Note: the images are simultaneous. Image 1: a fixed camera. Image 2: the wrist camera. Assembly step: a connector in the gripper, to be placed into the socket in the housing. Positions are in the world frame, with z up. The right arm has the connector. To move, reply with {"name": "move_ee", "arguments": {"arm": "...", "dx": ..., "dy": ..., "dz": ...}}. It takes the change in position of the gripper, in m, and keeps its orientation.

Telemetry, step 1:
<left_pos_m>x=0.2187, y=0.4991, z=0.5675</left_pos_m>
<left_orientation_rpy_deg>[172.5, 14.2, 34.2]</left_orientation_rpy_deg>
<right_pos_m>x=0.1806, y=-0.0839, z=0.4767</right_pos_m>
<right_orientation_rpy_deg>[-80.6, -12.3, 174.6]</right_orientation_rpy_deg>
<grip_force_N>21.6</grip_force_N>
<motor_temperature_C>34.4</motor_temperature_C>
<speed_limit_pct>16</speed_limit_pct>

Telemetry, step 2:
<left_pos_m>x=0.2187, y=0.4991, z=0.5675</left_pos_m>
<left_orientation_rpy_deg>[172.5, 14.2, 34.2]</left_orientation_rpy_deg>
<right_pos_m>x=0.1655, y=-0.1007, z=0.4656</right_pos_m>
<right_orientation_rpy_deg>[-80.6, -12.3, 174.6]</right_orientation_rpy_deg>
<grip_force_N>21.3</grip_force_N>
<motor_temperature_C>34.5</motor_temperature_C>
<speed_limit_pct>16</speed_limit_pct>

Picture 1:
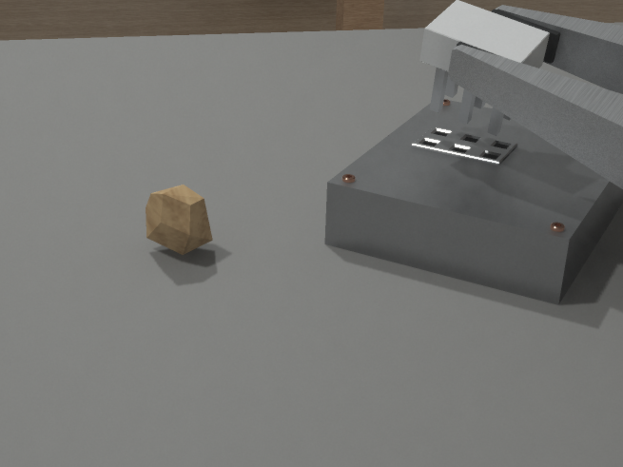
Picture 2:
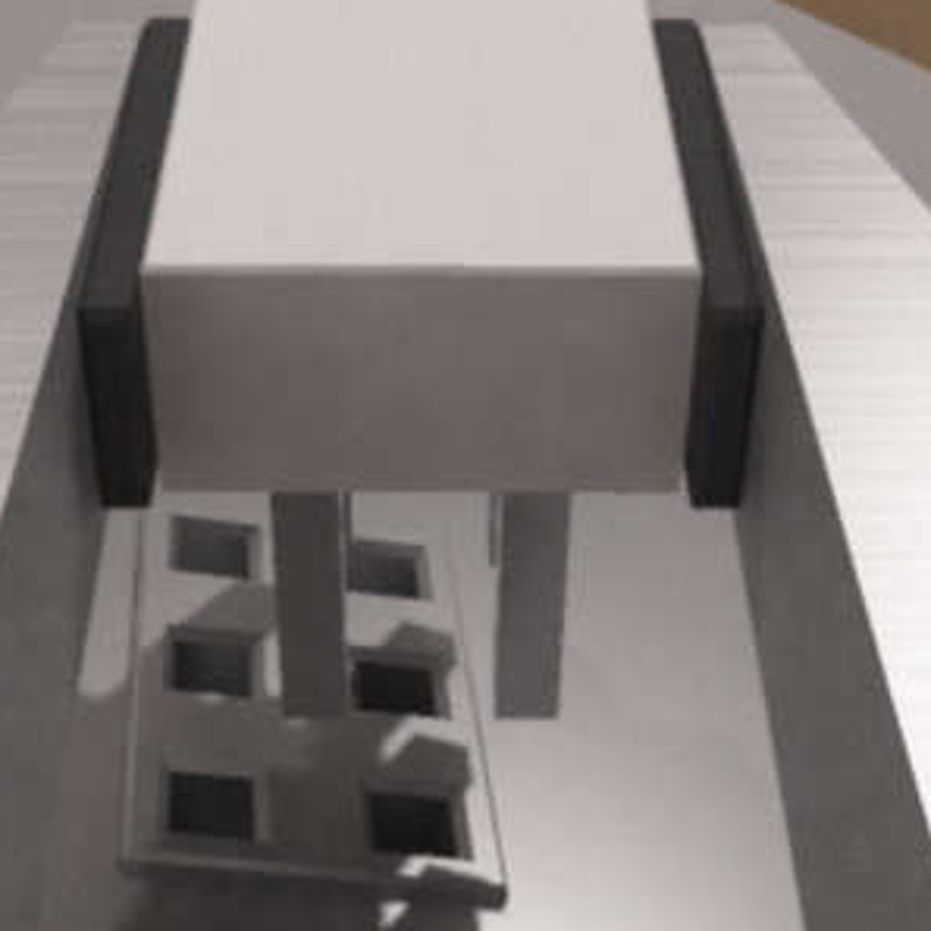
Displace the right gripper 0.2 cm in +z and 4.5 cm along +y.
{"name": "move_ee", "arguments": {"arm": "right", "dx": 0.0000, "dy": 0.0450, "dz": 0.0020}}
